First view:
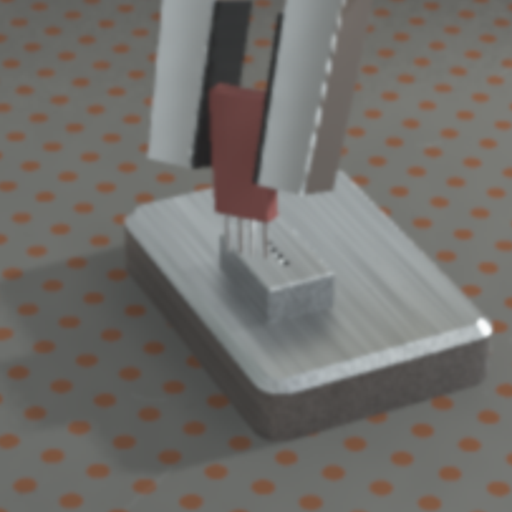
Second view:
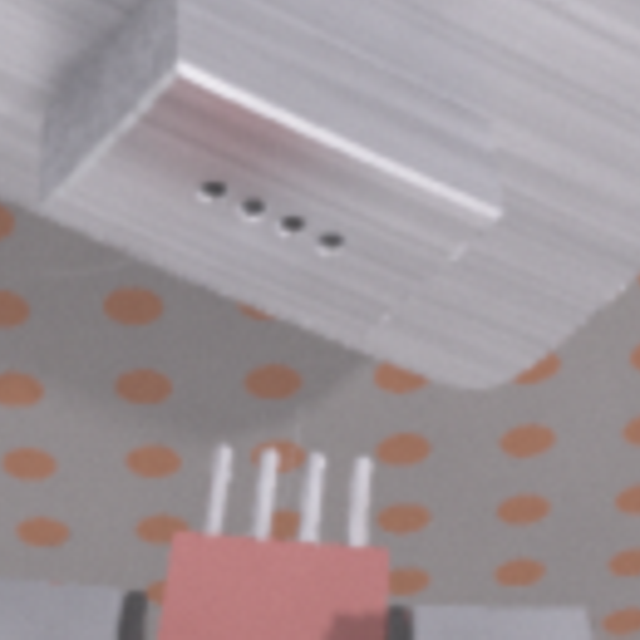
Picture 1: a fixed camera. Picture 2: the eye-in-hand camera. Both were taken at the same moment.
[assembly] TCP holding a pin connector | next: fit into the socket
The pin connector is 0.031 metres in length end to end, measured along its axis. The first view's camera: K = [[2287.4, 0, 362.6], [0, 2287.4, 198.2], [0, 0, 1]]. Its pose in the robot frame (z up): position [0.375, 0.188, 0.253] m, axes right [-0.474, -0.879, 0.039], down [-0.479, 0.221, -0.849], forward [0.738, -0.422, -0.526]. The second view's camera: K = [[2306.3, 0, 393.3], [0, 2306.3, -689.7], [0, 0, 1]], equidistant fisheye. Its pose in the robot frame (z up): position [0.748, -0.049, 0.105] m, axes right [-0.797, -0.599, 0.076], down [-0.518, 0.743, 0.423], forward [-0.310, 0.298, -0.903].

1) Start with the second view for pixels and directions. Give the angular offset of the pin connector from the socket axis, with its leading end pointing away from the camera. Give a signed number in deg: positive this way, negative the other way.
7
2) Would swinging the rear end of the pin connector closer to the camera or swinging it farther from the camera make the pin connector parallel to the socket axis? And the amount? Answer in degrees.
farther, 7°
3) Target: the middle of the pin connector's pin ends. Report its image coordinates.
[291, 457]
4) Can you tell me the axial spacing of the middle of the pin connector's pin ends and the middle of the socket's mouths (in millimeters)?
7.0 mm
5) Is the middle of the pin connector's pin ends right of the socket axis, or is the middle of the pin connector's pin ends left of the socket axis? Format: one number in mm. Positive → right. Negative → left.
0.3
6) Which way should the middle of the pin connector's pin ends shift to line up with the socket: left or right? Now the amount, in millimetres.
left, 0.3 mm
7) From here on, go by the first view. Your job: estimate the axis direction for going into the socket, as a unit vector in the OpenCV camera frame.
[-0.04, 0.85, 0.53]
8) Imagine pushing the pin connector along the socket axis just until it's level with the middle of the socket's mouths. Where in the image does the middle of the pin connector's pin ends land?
[247, 286]
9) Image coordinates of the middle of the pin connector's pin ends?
[247, 254]
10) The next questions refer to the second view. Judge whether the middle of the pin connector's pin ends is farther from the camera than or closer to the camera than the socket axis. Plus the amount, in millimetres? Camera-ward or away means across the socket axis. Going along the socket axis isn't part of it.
farther, 12.5 mm
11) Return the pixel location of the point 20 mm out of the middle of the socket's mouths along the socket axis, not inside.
[289, 519]
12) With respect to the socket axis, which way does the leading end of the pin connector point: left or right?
right
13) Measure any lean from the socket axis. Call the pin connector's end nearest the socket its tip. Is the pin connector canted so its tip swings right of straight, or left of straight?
Right
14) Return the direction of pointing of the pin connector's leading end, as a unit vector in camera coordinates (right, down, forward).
[0.04, -0.31, 0.95]
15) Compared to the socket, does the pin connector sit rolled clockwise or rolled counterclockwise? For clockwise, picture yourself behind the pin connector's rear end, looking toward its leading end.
counterclockwise
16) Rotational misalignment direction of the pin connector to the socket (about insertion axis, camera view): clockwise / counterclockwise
counterclockwise
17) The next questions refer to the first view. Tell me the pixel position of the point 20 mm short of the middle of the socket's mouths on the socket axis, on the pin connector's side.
[278, 160]
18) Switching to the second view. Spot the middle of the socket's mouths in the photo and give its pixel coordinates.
[272, 218]
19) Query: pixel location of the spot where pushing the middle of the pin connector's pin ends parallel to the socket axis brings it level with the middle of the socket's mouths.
[286, 361]
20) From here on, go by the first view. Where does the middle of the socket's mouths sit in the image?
[276, 252]
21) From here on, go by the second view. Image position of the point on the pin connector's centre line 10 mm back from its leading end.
[277, 592]
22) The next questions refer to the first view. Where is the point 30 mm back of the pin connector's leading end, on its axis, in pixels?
[241, 97]
